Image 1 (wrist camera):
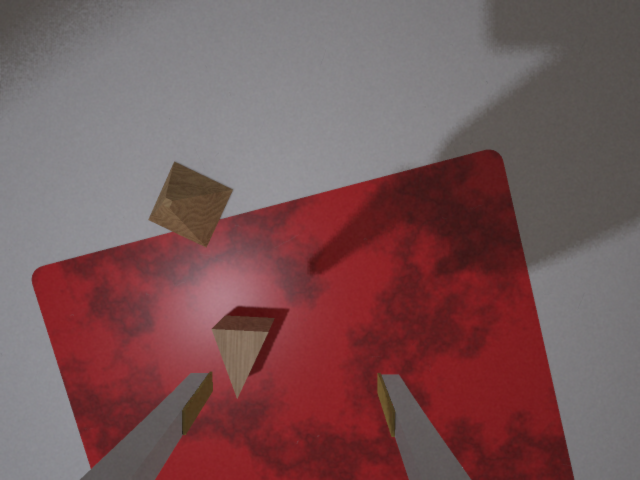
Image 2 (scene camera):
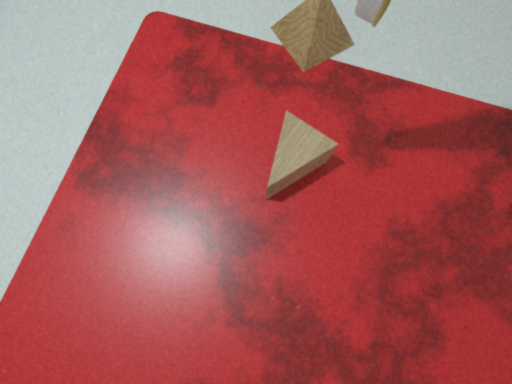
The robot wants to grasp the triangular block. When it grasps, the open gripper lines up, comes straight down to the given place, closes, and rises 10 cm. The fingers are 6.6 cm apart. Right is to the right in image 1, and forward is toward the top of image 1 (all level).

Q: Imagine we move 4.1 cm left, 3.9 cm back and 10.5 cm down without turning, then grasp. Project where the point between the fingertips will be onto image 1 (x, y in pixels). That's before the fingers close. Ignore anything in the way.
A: [249, 365]

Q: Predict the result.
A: It's held firmly, and lifts cleanly.

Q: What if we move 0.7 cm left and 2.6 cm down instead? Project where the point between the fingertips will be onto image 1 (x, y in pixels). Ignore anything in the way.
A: [285, 356]

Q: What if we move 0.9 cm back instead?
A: [295, 403]

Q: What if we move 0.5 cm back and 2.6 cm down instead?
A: [299, 366]

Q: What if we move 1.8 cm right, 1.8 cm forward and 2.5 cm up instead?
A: [343, 364]
